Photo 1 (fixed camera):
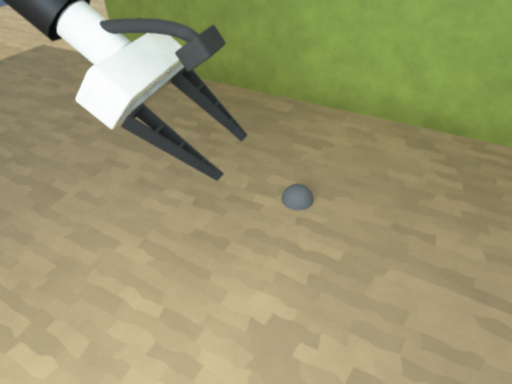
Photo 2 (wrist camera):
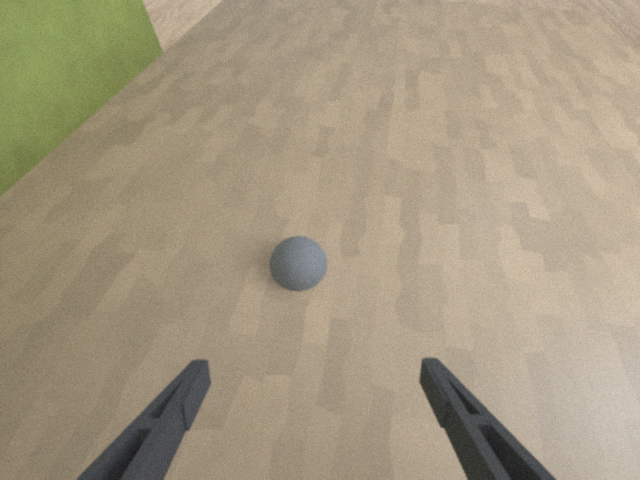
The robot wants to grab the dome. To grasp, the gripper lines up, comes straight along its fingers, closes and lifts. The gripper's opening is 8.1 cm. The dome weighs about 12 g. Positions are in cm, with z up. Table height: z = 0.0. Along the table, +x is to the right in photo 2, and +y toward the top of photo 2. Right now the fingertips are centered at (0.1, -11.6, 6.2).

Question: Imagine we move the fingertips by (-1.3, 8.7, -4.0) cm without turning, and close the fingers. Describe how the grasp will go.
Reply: It slips out of the fingers as they lift.
